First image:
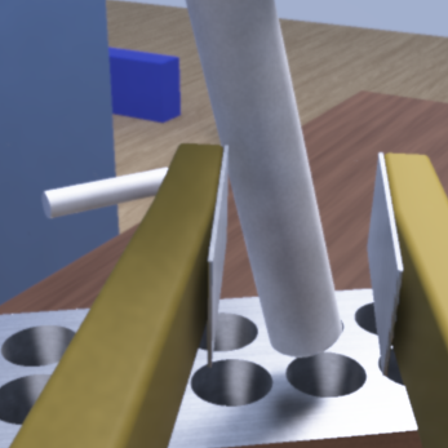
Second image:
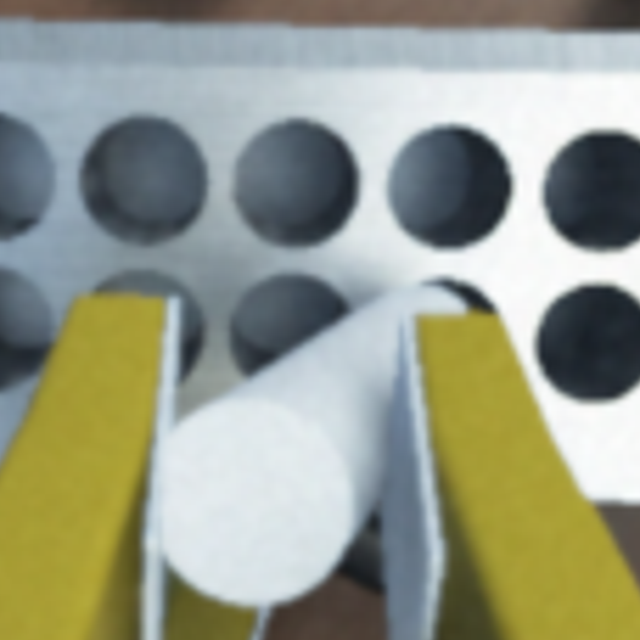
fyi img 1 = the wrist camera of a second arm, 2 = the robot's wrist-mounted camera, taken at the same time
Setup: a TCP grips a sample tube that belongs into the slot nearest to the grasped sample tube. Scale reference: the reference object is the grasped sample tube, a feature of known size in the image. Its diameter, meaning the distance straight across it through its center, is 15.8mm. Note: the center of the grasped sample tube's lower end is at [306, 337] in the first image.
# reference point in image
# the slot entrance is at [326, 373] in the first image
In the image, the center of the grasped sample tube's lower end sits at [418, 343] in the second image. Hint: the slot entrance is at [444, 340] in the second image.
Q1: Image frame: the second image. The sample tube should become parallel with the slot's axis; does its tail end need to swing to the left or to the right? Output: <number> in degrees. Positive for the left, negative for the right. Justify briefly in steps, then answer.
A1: Tip at [418, 343]
50 mm back along its center line: [362, 396]
If it were straight, that would be at [465, 404]
The difference has a component of 102.5 px to the left
At about 9.47 px/mm, that's 102.5 / 9.47 = 10.8 mm
Its tail end leans asin(10.8 / 50) = 12° that way, so its tip points to the right
Answer: -12
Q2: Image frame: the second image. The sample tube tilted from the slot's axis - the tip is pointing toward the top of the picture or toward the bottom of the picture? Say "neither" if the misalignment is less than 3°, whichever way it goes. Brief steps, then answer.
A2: Tip at [418, 343]
50 mm back along its center line: [362, 396]
If it were straight, that would be at [465, 404]
The difference has a component of 6.4 px toward the top of the picture
At about 9.34 px/mm, that's 6.4 / 9.34 = 0.7 mm
Its tail end leans asin(0.7 / 50) = 1° that way, so its tip points toward the bottom of the picture
Answer: neither
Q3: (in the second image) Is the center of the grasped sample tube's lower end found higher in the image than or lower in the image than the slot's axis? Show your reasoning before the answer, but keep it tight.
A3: Tip at [418, 343], slot at [444, 340]
Gap along the axis ≈ 9.2 mm
Pushed straight in, it lands at [411, 335]
Its miss has a component of 5.1 px toward the top of the picture
Scale that way ≈ 7.25 px/mm
Offset = 5.1 / 7.25 = 0.7 mm
Answer: higher
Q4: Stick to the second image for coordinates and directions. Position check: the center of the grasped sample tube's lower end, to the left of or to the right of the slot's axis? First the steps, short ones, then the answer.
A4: Tip at [418, 343], slot at [444, 340]
Gap along the axis ≈ 9.2 mm
Pushed straight in, it lands at [411, 335]
Its miss has a component of 32.6 px to the left
Scale that way ≈ 7.32 px/mm
Offset = 32.6 / 7.32 = 4.5 mm
Answer: left
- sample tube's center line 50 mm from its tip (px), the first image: [257, 120]
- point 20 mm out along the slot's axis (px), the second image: [462, 360]
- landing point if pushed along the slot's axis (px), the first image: [305, 373]
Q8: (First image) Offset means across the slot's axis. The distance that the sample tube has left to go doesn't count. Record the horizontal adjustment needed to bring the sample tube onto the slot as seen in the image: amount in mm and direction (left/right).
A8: 4.5 mm right
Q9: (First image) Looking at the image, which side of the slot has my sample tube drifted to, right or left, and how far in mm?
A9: Left, 4.5 mm
